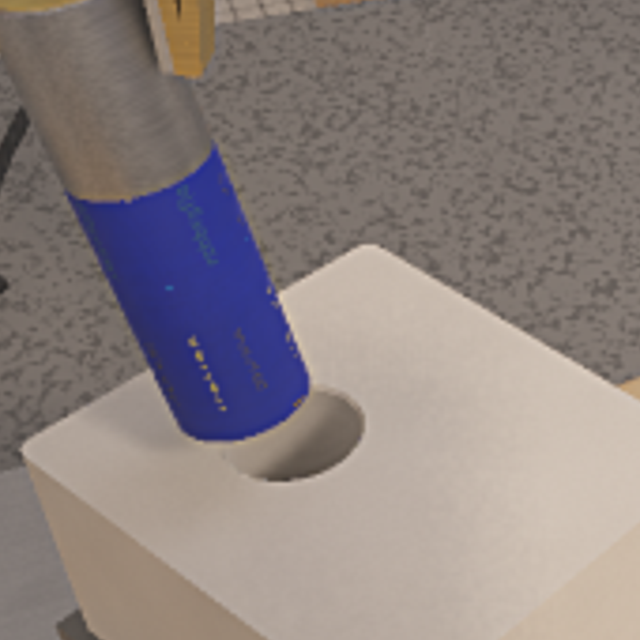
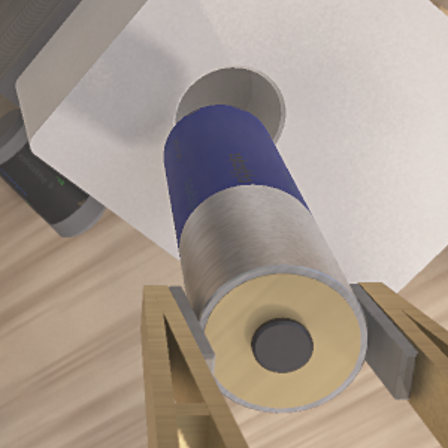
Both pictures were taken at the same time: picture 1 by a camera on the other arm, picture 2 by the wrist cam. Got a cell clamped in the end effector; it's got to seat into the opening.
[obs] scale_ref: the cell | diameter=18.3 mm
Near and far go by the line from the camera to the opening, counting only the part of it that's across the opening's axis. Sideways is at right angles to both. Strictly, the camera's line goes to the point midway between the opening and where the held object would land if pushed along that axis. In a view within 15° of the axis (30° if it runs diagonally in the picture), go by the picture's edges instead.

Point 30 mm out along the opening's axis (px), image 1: [255, 268]
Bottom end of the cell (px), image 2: [217, 155]
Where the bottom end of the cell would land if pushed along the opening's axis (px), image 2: [204, 137]
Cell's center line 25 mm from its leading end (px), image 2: [235, 208]
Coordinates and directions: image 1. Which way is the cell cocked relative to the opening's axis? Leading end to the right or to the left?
Right
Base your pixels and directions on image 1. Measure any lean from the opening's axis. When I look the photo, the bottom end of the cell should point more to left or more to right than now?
left
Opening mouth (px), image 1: [292, 431]
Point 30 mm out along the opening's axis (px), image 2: [284, 182]
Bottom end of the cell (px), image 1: [244, 399]
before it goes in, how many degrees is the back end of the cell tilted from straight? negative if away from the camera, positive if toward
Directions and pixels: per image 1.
-5°
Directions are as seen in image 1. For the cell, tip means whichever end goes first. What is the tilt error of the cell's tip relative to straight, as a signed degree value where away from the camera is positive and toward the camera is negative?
-5°
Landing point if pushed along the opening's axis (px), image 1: [256, 446]
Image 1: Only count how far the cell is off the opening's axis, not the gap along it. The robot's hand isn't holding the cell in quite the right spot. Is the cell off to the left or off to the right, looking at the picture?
It's off to the left.
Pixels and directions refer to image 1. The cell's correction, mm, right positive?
5 mm
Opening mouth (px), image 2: [229, 119]
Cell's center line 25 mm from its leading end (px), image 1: [180, 255]
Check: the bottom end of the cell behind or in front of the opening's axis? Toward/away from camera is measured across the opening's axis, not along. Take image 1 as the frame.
In front
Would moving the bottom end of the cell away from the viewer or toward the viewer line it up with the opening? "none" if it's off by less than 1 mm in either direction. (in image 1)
Away
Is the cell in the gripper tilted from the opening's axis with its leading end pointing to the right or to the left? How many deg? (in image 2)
9 deg right
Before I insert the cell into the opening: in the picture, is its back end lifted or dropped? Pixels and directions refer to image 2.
Lifted
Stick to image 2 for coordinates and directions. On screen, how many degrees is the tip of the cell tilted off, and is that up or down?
2°, down
